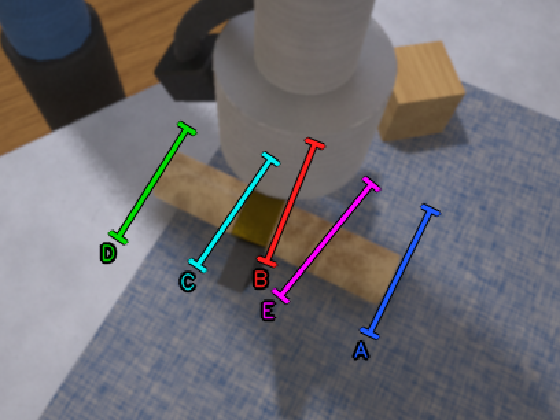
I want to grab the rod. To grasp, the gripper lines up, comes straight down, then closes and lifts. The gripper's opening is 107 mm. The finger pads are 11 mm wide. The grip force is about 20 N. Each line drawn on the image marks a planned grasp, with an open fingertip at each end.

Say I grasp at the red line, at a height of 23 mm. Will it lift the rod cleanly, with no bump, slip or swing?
Yes
